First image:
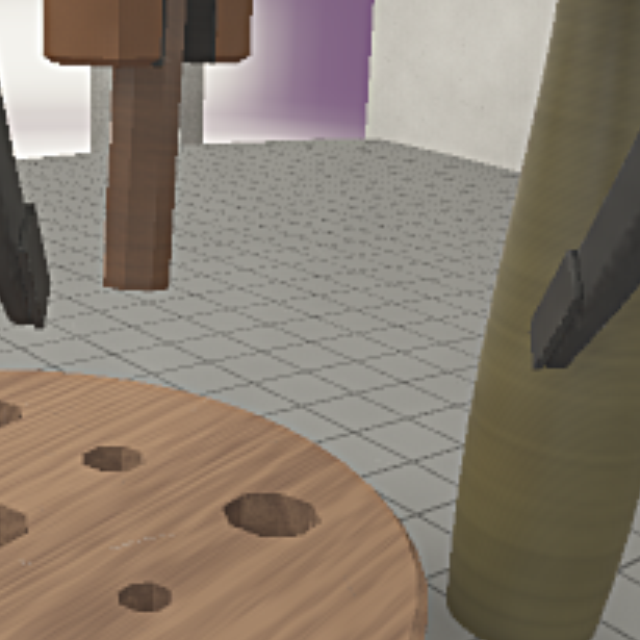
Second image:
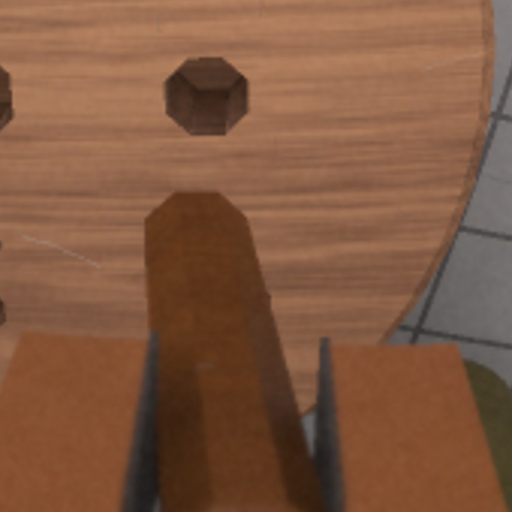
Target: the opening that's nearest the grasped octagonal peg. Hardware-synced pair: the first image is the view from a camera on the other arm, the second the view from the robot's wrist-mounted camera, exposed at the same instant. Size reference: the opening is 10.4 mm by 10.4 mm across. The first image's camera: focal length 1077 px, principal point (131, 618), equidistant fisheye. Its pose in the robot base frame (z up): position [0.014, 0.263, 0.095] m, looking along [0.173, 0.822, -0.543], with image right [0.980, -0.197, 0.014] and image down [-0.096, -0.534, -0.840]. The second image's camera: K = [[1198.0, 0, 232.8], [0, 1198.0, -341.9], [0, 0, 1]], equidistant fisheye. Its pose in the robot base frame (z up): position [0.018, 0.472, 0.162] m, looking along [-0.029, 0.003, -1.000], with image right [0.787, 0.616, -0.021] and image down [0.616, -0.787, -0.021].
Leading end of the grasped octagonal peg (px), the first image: (135, 285)
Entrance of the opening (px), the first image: (113, 458)
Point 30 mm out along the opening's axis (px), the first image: (114, 288)
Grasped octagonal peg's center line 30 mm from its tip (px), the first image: (145, 96)
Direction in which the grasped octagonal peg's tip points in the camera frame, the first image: [-0.05, 0.89, 0.44]
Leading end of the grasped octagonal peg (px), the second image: (195, 236)
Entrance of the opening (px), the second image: (206, 96)
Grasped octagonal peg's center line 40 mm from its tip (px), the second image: (229, 453)
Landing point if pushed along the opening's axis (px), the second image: (208, 127)
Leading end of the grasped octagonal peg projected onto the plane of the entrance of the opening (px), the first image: (132, 465)
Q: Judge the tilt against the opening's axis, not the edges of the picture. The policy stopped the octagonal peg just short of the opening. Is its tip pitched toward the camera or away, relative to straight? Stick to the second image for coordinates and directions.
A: Its tip is pitched away from the camera.
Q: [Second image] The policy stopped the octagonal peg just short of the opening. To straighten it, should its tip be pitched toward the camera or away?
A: Its tip should be pitched toward the camera.
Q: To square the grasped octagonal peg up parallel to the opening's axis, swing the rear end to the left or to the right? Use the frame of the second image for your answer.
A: Left
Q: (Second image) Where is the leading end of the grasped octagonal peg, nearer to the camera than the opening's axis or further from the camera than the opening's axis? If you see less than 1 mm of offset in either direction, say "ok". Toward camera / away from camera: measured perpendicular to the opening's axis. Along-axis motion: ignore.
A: Further
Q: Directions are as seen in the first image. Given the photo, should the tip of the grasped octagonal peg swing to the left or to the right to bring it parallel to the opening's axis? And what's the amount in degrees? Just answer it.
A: Right, 2 degrees
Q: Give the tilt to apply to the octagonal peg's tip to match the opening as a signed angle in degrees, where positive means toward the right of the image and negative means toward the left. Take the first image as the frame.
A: +2°
